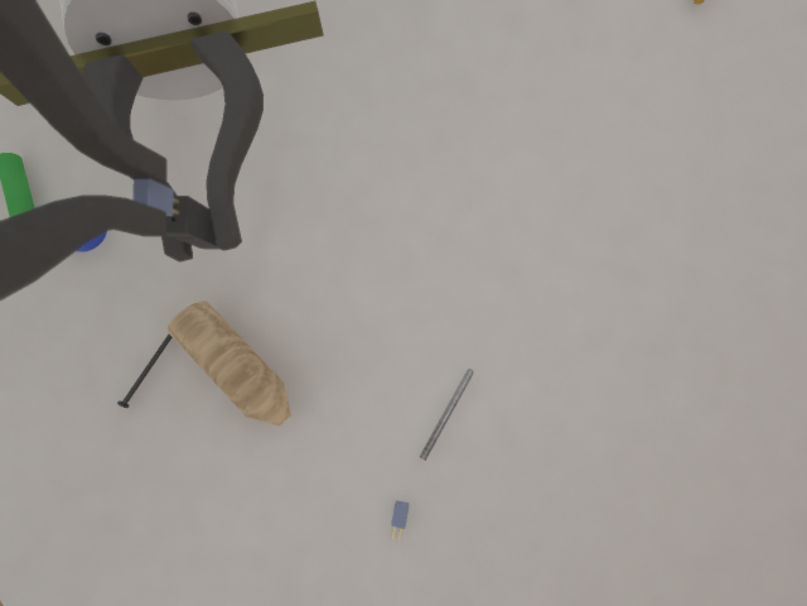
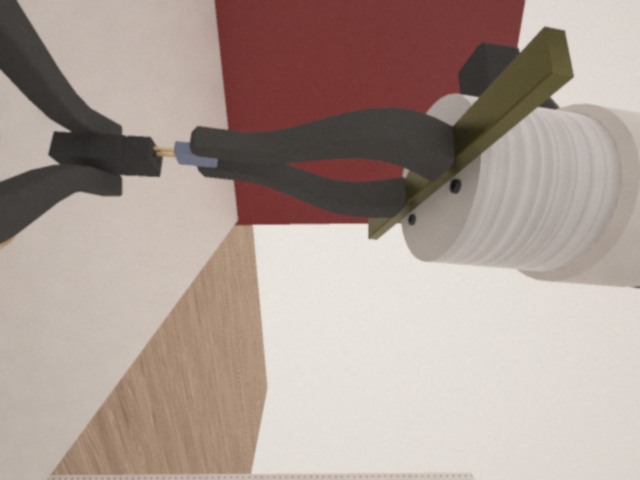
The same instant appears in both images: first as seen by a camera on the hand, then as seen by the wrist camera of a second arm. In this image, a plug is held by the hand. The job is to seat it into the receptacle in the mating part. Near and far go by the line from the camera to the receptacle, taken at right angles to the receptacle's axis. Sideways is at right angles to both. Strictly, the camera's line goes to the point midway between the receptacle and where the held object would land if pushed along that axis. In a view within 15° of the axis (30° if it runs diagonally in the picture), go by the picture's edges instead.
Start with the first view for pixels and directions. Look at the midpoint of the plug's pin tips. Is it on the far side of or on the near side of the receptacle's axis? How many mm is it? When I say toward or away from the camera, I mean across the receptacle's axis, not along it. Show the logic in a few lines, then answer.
The first view: leading end at (177, 207), receptacle at (173, 213)
The second view: leading end at (155, 151), receptacle at (156, 157)
Let g be the gap along the axis, d the offset away from the first view's camera, and s the offset downward in the first view
s ≈ -2.4 mm
In the first view it looks -0.2 mm out along the axis: 0.5 g + 0.86 d + 0.01 s = -0.2
In the second view it looks -0.1 mm out along the axis: 0.94 g - 0.27 d + 0.19 s = -0.1
Solving: g = 0.3 mm, d = -0.4 mm
Answer: Near side, 0.4 mm
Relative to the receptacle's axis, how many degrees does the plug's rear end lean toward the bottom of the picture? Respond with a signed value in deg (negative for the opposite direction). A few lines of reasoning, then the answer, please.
Leading end at (177, 207)
10 mm back along its center line: (160, 200)
If it were straight, that would be at (160, 198)
The difference has a component of 1.9 px toward the bottom of the picture
At about 3.34 px/mm, that's 1.9 / 3.34 = 0.6 mm
Its rear end leans asin(0.6 / 10) = 3° that way, so its leading end points toward the top of the picture
Answer: 3
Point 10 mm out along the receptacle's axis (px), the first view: (156, 205)
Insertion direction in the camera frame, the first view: [-0.01, 0.05, 1.00]
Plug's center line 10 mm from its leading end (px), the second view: (186, 153)
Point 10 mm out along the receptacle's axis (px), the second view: (186, 159)
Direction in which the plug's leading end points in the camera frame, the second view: [-0.99, -0.05, -0.16]
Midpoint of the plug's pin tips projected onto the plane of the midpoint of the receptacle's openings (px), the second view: (154, 151)
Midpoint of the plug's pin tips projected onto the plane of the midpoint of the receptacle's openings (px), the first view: (178, 207)
